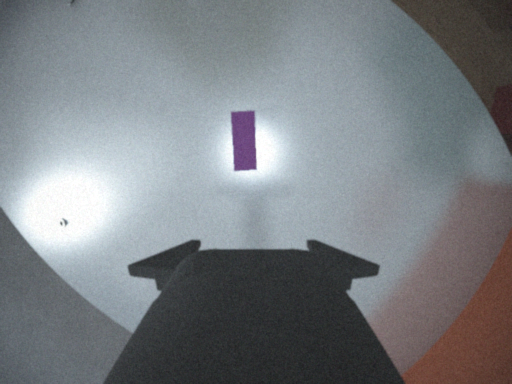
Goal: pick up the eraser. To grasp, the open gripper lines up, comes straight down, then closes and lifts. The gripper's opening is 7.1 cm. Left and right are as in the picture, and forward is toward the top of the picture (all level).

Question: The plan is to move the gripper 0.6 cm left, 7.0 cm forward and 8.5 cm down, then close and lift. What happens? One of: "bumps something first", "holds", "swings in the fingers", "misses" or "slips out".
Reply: holds

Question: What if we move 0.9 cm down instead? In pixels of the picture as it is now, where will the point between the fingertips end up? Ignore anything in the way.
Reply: (253, 238)

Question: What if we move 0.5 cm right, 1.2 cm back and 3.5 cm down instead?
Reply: (259, 241)

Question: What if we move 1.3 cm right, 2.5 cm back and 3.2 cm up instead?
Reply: (275, 302)

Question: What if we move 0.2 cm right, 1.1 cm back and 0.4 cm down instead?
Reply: (256, 255)
